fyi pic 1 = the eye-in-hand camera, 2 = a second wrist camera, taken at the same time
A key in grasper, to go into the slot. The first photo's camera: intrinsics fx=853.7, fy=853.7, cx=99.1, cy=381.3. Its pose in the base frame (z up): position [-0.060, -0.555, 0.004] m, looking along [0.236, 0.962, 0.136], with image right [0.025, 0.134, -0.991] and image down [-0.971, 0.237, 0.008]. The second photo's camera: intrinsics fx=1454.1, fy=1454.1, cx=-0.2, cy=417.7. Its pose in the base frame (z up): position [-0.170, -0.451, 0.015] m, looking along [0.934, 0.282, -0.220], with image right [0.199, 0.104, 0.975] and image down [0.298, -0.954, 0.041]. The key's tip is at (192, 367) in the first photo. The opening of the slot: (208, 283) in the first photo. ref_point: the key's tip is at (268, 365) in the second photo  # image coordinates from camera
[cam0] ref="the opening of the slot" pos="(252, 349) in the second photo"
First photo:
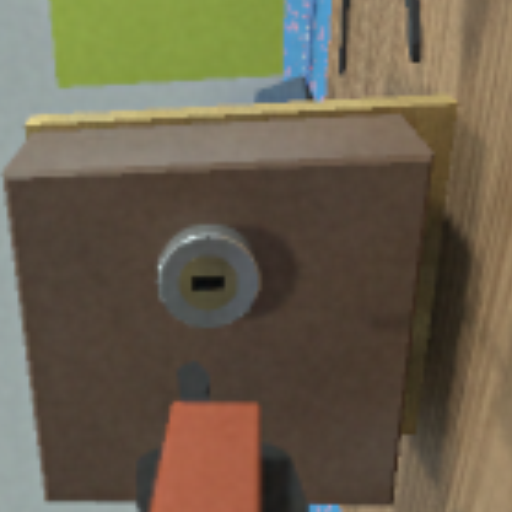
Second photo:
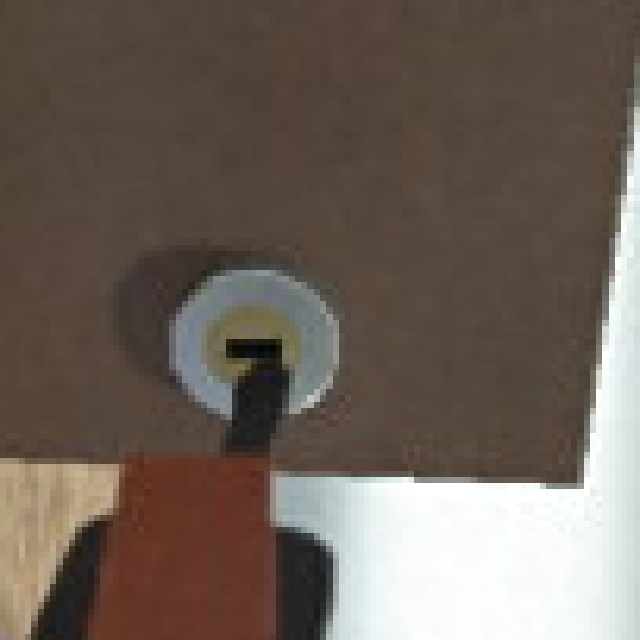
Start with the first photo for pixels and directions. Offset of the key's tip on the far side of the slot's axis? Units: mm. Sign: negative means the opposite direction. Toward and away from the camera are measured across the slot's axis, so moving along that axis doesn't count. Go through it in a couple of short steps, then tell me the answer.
The first photo: tip at (192, 367), slot at (208, 283)
The second photo: tip at (268, 365), slot at (252, 349)
Let g be the gap along the axis, d the offset away from the first photo's camera, and s the offset to the right in the first photo
s ≈ -2.6 mm
In the first photo it looks 15.7 mm out along the axis: 0.39 g + 0.92 d + 0.02 s = 15.7
In the second photo it looks 1.5 mm out along the axis: 0.45 g - 0.89 d + 0.07 s = 1.5
Solving: g = 20.5 mm, d = 8.5 mm
Final answer: 8.5
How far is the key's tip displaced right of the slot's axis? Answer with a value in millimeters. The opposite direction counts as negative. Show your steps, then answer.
Tip at (192, 367), slot at (208, 283)
Gap along the axis ≈ 20.2 mm
Pushed straight in, it lands at (194, 320)
Its miss has a component of 12.5 px left
Scale that way ≈ 4.88 px/mm
Offset = 12.5 / 4.88 = 2.6 mm
Final answer: -2.6
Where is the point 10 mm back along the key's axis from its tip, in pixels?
(197, 391)
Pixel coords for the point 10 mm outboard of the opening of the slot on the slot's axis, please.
(208, 303)
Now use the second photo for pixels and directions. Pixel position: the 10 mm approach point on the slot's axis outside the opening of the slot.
(247, 387)
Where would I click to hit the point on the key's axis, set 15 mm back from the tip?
(244, 439)
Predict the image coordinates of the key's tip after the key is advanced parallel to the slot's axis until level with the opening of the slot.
(278, 287)
